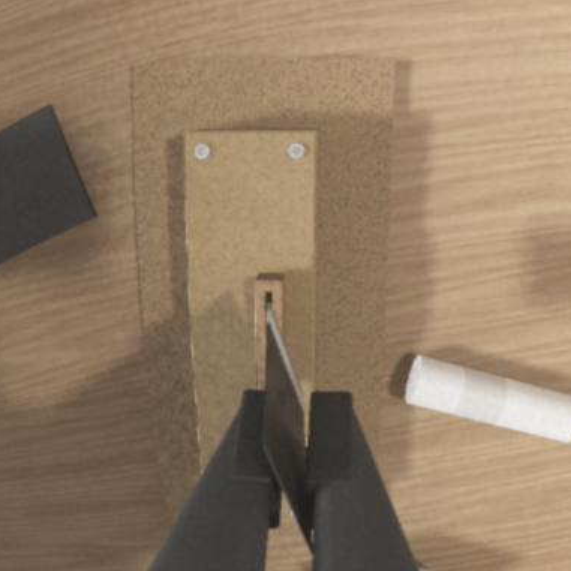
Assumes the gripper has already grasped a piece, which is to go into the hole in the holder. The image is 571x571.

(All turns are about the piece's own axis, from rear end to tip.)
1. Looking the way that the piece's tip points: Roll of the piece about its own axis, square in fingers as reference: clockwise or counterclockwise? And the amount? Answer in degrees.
17° counterclockwise
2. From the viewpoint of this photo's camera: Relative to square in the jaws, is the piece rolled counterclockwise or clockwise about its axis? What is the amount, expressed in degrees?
17° counterclockwise
